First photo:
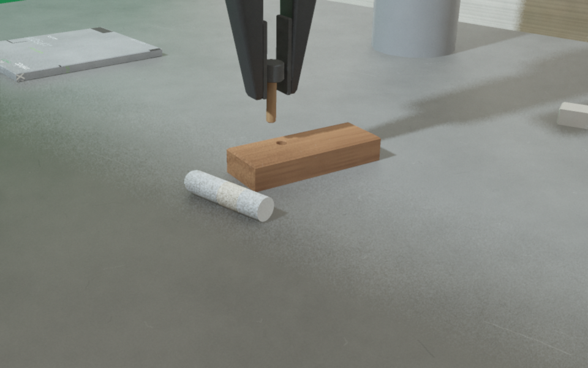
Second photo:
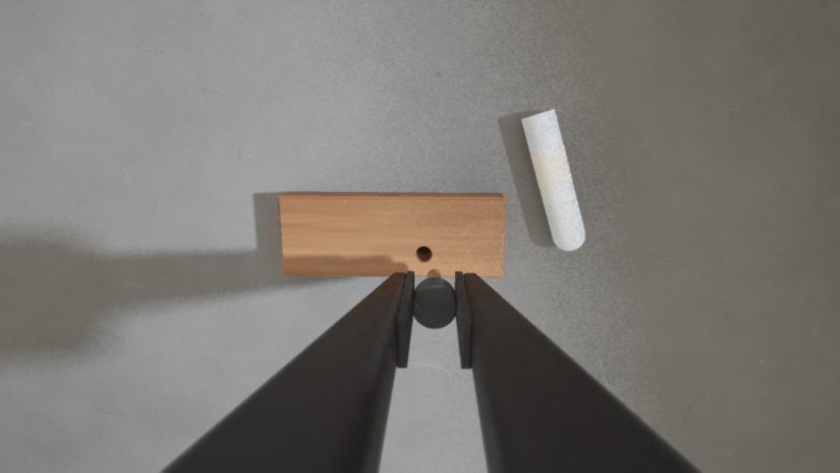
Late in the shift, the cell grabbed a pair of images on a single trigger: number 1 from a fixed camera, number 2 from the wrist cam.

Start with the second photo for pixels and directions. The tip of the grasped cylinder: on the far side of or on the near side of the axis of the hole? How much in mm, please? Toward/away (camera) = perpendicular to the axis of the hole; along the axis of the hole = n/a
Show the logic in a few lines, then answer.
The second photo: tip at (434, 276), hole at (423, 254)
The first photo: tip at (271, 121), hole at (281, 142)
Let g be the gap along the axis, d the offset away from the second photo's camera, and s the offset to the right in the second photo
s ≈ 3.8 mm
In the second photo it looks 6.3 mm out along the axis: 0.25 g + 0.97 d - 0.05 s = 6.3
In the first photo it looks 10.0 mm out along the axis: 0.93 g + 0.32 d - 0.18 s = 10.0
Solving: g = 10.1 mm, d = 4.1 mm
Answer: 4.1 mm to the far side

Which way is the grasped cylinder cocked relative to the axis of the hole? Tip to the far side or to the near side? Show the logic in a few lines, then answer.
If it were straight, the grasped cylinder would be seen about 17° from end-on
It's seen about 15° from end-on
Its rear end leans 17 - 15 = 2° to the near side, so its tip points to the far side
Answer: far side
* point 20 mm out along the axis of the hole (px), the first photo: (282, 103)
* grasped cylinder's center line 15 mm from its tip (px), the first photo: (271, 91)
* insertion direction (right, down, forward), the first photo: [-0.02, 0.91, 0.42]
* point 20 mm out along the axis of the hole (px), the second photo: (421, 271)
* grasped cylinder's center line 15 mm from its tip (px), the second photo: (434, 290)
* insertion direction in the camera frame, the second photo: [0.01, -0.21, 0.98]
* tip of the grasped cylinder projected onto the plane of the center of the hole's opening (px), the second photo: (434, 267)
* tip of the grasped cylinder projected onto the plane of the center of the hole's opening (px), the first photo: (270, 141)
